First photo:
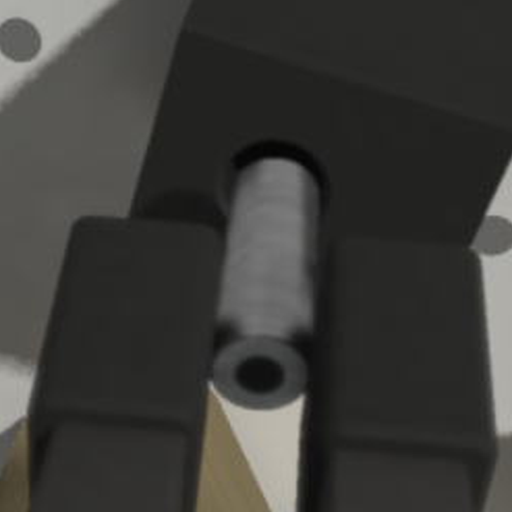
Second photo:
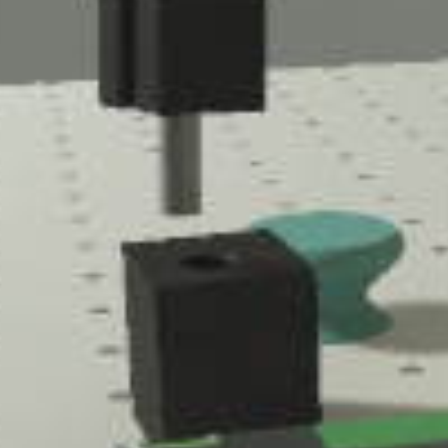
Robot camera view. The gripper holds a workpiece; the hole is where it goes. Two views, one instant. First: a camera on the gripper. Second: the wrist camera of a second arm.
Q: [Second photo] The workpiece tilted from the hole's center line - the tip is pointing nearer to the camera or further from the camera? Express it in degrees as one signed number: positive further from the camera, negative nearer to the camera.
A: -6
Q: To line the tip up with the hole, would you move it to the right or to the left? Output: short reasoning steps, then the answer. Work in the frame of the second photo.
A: Tip at [180, 213], hole at [209, 261]
Gap along the axis ≈ 7.8 mm
Pushed straight in, it lands at [183, 264]
Its miss has a component of 25.9 px to the left
Scale that way ≈ 6.63 px/mm
Offset = 25.9 / 6.63 = 3.9 mm
=> Right
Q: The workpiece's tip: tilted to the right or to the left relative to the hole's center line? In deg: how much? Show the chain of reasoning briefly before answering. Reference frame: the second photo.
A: Tip at [180, 213]
10 mm back along its center line: [179, 146]
If it were straight, that would be at [177, 147]
The difference has a component of 2.0 px to the right
At about 6.74 px/mm, that's 2.0 / 6.74 = 0.3 mm
Its tail end leans asin(0.3 / 10) = 2° that way, so its tip points to the left
=> 2° left
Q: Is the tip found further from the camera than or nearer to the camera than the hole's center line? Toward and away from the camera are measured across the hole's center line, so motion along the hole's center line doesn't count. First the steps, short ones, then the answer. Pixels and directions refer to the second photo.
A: The second photo: tip at [180, 213], hole at [209, 261]
The first photo: tip at [274, 197], hole at [272, 190]
Let g be the gap along the axis, d the offset away from the second photo's camera, and s the offset to the right in the second photo
s ≈ -3.9 mm
In the second photo it looks 7.3 mm out along the axis: 0.96 g + 0.27 d = 7.3
In the first photo it looks 0.2 mm across the axis (right is positive): 0.96 d - 0.28 s = 0.2
Solving: g = 7.9 mm, d = -0.9 mm
=> Nearer
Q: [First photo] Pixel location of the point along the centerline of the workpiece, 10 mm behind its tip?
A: [267, 280]
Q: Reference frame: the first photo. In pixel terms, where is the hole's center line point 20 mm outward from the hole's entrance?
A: [235, 334]
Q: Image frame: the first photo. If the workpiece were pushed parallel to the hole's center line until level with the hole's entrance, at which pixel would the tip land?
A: [287, 146]
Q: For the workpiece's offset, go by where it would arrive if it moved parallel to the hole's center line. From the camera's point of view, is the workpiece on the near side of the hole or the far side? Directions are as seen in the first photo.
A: The near side.
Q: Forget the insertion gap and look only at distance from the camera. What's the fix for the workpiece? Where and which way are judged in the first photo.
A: Move it away from the camera.
